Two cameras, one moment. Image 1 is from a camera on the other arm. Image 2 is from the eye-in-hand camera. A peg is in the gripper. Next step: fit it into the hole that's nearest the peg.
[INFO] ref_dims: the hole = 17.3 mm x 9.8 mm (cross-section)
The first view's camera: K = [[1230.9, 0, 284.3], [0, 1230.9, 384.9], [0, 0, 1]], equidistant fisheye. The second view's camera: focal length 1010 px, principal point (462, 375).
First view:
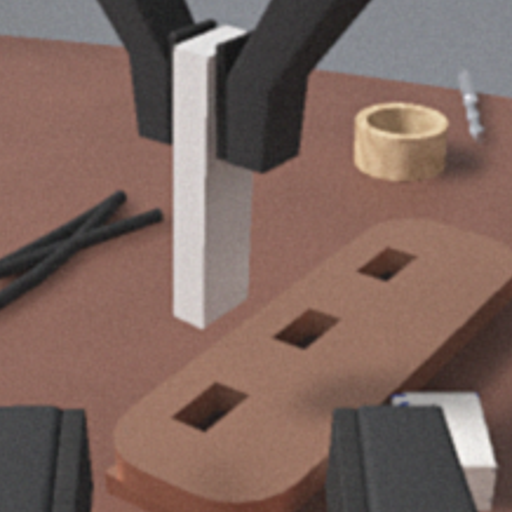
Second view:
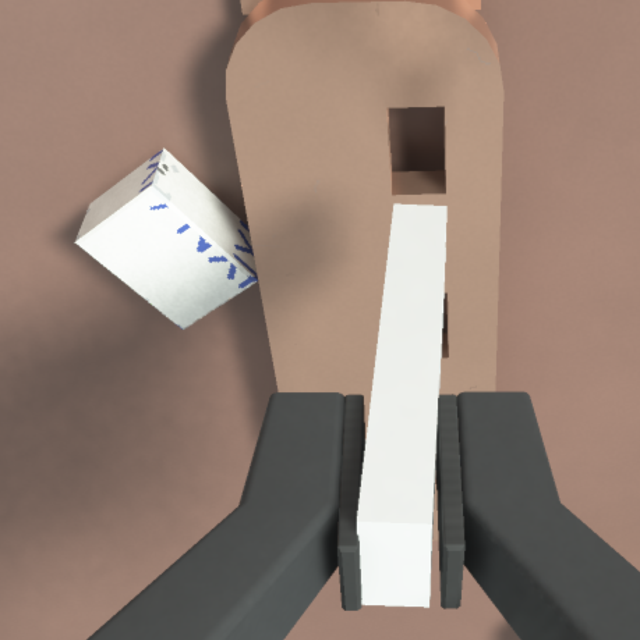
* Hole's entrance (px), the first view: (210, 406)
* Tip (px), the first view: (211, 306)
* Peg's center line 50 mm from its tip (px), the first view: (215, 93)
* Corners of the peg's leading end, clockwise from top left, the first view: (173, 315), (219, 285), (247, 298), (202, 328)
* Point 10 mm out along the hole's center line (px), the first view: (209, 369)
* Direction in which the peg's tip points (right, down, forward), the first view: [-0.05, 0.80, 0.60]
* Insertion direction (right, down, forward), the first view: [0.00, 0.82, 0.57]
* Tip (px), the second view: (419, 246)
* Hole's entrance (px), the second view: (417, 152)
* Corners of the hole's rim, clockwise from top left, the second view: (386, 107), (444, 106), (446, 193), (391, 195)
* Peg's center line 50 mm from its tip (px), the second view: (400, 491)
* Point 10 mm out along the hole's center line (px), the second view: (418, 183)
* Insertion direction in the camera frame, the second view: [-0.05, -0.69, 0.73]
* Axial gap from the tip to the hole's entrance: 26 mm
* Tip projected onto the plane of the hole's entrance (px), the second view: (417, 160)
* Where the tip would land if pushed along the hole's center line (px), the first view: (214, 403)
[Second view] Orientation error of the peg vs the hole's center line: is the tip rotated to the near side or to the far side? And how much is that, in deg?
0 degrees
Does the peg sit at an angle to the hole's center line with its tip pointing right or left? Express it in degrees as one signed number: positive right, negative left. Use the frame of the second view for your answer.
3
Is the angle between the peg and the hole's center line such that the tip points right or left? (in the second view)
Right
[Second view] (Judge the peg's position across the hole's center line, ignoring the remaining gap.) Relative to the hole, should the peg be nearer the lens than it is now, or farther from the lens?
Nearer
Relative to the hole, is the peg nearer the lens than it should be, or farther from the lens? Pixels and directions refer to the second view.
Farther
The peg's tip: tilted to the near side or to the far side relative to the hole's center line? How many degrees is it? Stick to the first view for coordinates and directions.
Far side, 2 degrees
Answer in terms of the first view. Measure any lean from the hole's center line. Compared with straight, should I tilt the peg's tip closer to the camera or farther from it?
Closer to the camera.
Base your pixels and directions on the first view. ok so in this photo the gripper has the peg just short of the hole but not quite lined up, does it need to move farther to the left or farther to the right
farther to the left
